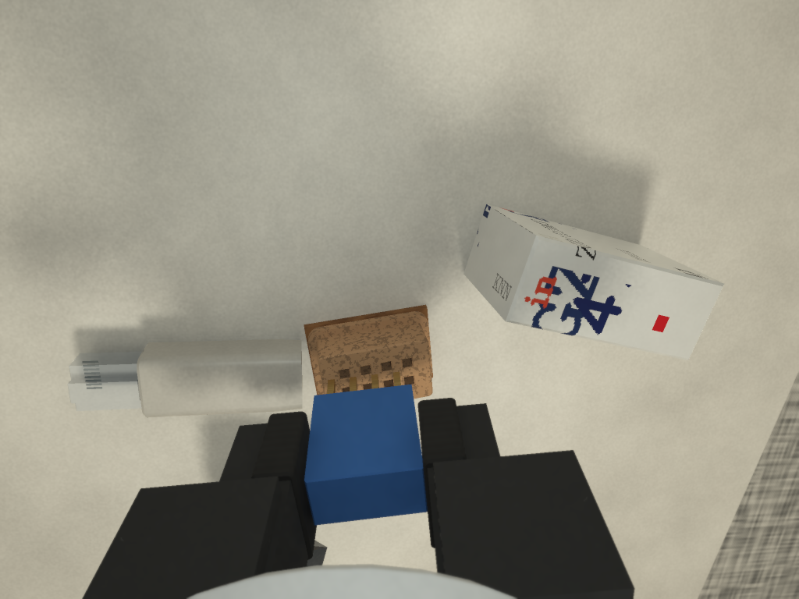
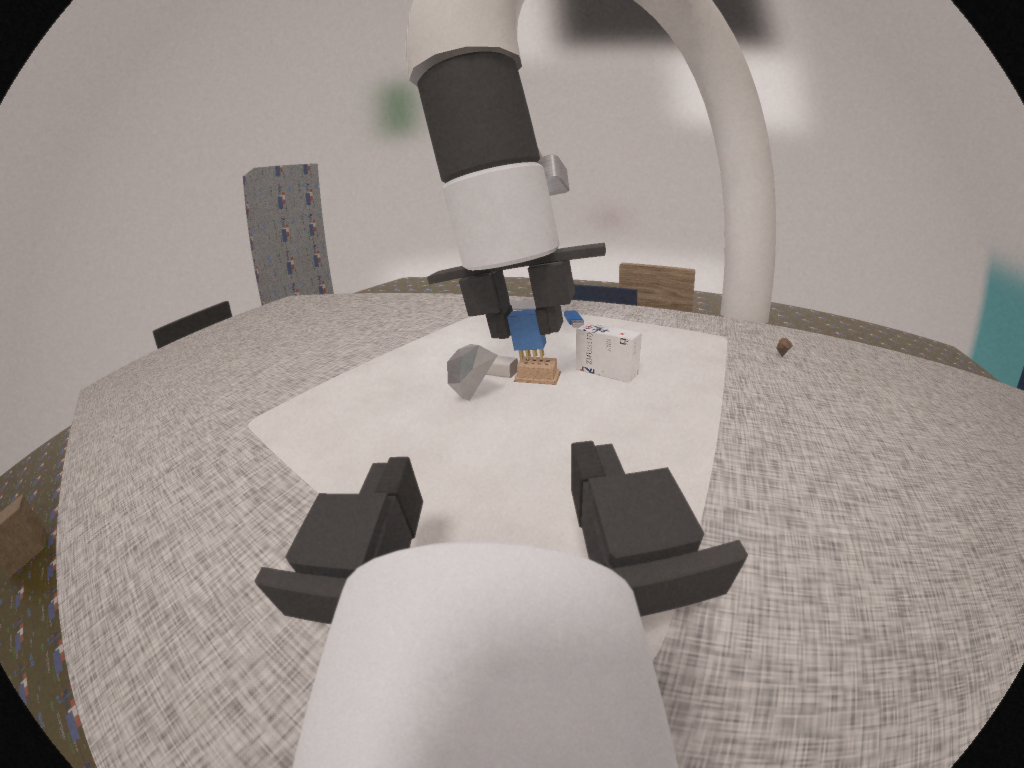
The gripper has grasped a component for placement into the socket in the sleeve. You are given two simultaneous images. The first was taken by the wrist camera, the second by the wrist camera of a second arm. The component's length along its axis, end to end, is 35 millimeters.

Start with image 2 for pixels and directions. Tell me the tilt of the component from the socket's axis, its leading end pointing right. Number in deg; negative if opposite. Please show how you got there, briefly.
Leading end at [532, 357]
30 mm back along its center line: [525, 318]
If it were straight, that would be at [530, 318]
The difference has a component of 4.8 px left
At about 1.46 px/mm, that's 4.8 / 1.46 = 3.3 mm
Its tail end leans asin(3.3 / 30) = 6° that way, so its leading end points right
Answer: +6
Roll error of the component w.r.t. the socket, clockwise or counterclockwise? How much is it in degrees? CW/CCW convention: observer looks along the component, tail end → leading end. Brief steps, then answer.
Across its leading end, its midline runs from [521, 357] to [543, 357]
Matched to the socket, that would run from [521, 357] to [543, 357]
So it's rolled about 0°
Answer: 0°
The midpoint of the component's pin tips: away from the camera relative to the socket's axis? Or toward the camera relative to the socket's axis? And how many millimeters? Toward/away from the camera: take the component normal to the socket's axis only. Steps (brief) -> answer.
Image 2: leading end at [532, 357], socket at [537, 361]
Image 1: leading end at [365, 387], socket at [377, 377]
Let g be the gap along the axis, d the offset away from image 2's camera, and s the offset to the right in image 2
s ≈ -3.2 mm
In image 2 it looks 3.3 mm out along the axis: 0.89 g + 0.45 d = 3.3
In image 1 it looks 1.4 mm out along the axis: 0.54 g - 0.83 d - 0.13 s = 1.4
Solving: g = 3.2 mm, d = 0.9 mm
Answer: Away, 0.9 mm
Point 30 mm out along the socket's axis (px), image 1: [398, 460]
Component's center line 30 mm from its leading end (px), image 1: [367, 479]
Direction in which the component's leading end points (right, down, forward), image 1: [-0.07, -0.44, 0.89]
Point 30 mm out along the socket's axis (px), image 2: [535, 322]
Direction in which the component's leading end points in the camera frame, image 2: [0.18, 0.86, 0.48]
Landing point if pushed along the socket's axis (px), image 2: [532, 361]
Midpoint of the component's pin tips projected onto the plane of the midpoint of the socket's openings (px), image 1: [363, 380]
